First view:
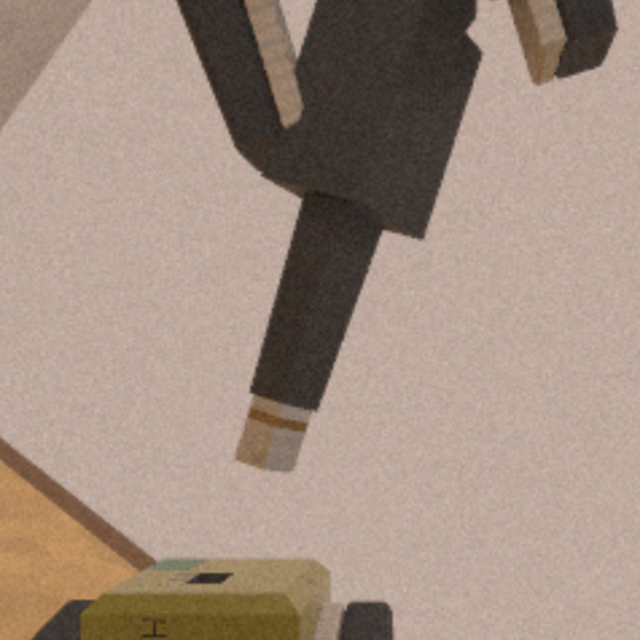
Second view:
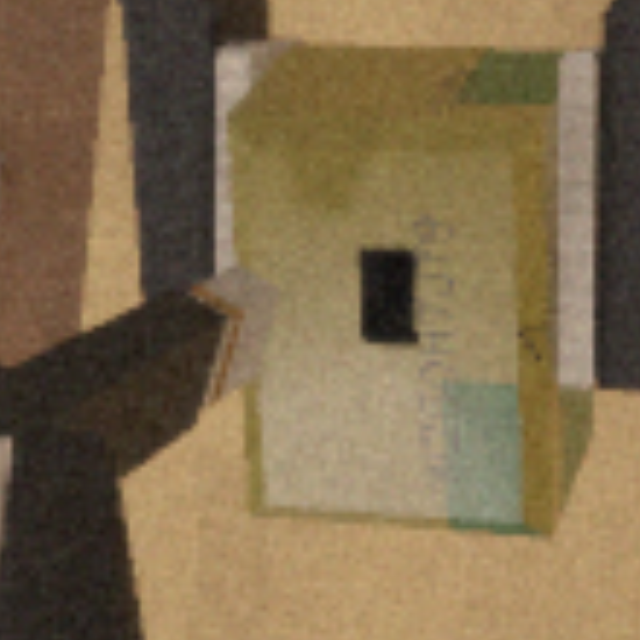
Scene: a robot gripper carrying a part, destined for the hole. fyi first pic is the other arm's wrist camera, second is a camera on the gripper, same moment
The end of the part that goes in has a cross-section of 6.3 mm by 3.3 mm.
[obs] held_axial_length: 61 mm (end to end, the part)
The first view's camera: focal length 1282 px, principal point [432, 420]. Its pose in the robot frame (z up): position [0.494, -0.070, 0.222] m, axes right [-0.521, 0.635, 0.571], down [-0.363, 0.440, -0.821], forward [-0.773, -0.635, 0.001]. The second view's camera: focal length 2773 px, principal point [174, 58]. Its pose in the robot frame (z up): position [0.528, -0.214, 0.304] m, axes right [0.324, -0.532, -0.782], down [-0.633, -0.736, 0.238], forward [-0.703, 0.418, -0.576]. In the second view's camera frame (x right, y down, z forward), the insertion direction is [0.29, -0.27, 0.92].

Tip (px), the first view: [263, 466]
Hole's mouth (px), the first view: [210, 578]
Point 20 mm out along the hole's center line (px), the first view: [209, 379]
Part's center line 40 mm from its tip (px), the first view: [387, 76]
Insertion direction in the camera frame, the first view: [0.00, 1.00, 0.02]
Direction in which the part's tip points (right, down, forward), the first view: [-0.30, 0.95, 0.02]
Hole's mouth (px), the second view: [388, 296]
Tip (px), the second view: [249, 318]
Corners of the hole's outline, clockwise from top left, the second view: [358, 246], [414, 248], [418, 346], [362, 343]
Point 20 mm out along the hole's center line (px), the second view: [310, 420]
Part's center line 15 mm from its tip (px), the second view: [100, 408]
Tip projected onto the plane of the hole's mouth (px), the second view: [296, 255]
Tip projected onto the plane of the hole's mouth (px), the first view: [264, 582]

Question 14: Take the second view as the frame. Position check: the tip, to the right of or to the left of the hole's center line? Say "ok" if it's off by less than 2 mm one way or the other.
Left

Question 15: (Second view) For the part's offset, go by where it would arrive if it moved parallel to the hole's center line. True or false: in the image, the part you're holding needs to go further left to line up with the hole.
False

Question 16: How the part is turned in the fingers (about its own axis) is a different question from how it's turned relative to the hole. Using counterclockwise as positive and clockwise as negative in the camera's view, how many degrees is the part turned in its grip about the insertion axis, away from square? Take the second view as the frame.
-20.4°

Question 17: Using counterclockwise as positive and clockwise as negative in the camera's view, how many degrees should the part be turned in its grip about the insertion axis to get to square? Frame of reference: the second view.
+20.4°

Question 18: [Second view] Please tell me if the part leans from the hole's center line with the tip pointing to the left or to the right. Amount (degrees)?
Right, 17.7 degrees

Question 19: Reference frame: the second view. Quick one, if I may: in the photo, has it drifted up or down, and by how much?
Up, 2 mm

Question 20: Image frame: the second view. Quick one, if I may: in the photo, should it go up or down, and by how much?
Down, 2 mm

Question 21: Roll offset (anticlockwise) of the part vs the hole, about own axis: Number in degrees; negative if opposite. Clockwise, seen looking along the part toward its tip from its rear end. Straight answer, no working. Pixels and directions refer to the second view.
-20.8

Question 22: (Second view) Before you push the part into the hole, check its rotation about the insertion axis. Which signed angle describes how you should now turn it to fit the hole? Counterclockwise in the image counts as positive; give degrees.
+20.8°

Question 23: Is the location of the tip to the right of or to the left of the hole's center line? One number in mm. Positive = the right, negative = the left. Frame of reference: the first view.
5

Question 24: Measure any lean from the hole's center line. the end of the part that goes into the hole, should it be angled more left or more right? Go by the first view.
right
